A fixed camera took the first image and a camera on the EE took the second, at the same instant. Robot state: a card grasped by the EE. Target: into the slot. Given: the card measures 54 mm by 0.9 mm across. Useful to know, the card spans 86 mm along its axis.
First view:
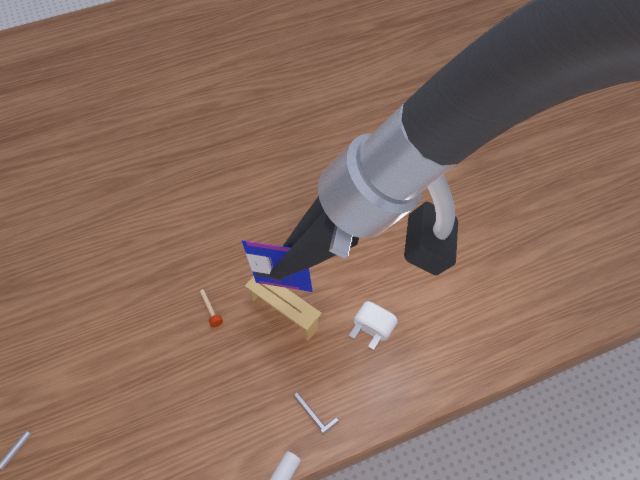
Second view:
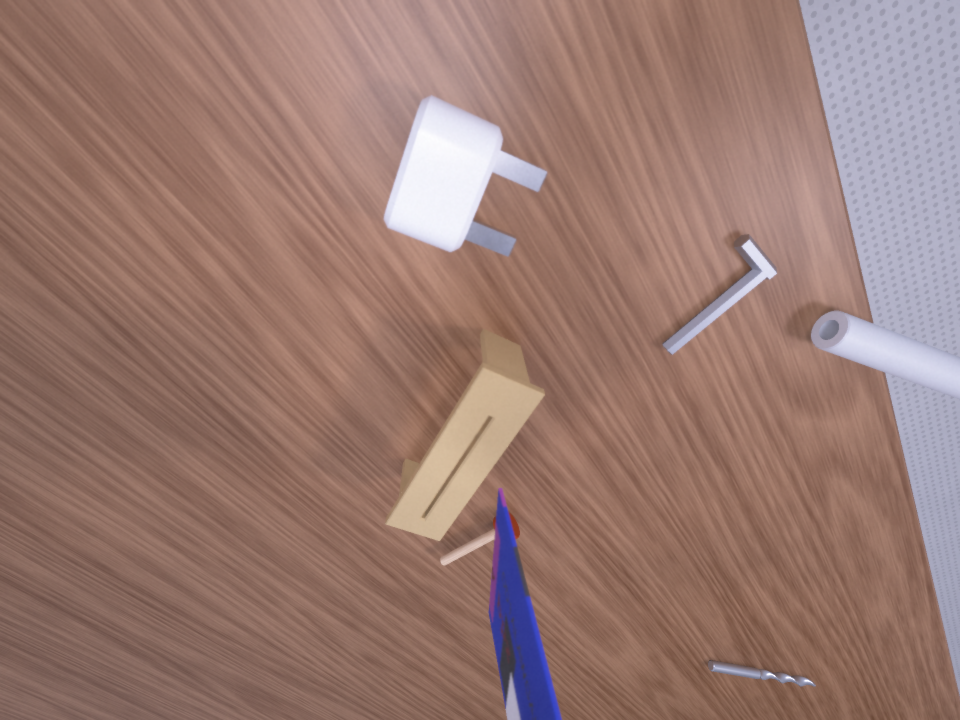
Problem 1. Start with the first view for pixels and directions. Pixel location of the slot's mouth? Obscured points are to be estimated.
(279, 297)
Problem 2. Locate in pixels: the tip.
(284, 287)
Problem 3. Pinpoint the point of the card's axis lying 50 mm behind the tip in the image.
(278, 264)
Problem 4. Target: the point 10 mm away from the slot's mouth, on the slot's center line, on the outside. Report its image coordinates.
(279, 292)
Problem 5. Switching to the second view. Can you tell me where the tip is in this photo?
(494, 556)
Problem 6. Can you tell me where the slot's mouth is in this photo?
(454, 472)
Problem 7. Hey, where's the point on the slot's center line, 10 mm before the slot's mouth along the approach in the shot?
(454, 492)
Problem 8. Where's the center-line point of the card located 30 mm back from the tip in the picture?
(518, 671)
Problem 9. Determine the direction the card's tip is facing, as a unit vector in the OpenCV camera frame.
[-0.16, -0.53, 0.83]
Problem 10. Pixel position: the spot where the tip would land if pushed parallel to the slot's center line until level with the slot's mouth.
(485, 452)
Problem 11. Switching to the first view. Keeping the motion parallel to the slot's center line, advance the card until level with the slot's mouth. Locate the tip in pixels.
(286, 308)
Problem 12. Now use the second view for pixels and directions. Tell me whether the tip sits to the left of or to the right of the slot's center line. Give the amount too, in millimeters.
Right, 11.2 mm
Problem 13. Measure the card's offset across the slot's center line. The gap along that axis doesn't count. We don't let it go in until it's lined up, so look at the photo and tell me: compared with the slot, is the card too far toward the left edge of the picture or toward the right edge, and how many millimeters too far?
Toward the right edge, 11.2 mm
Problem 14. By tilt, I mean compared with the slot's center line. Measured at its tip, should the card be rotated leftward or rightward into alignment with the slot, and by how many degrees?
Rightward, 6°
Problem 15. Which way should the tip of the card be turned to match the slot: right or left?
Right
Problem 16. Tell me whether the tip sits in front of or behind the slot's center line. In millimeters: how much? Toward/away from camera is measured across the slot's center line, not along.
In front, 8.6 mm
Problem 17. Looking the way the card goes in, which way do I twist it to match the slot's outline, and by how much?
Clockwise, 26°
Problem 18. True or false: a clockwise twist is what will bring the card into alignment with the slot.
True
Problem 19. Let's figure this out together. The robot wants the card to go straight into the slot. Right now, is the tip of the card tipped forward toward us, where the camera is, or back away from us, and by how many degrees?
Forward toward us, 2 degrees.
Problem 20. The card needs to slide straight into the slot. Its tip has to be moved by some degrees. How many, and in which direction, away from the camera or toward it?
2 degrees, away from the camera.
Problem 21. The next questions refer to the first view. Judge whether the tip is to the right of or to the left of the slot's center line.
Right
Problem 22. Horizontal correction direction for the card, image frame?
left
